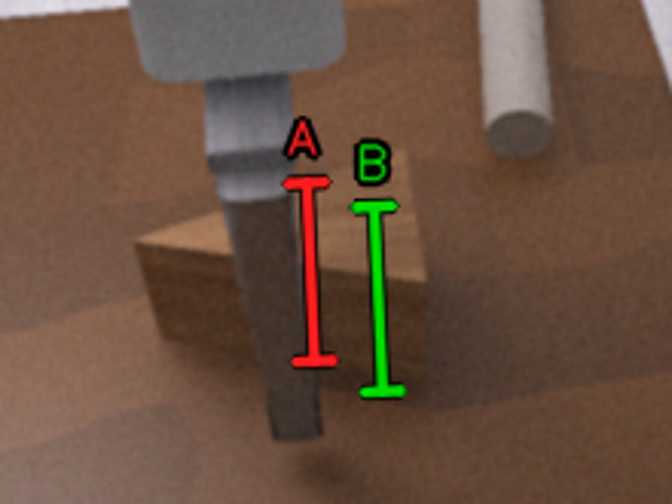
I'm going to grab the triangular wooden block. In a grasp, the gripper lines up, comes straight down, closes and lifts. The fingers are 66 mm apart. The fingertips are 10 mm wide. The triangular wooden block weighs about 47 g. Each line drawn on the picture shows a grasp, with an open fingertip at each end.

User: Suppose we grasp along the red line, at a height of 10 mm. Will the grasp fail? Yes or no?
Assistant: No
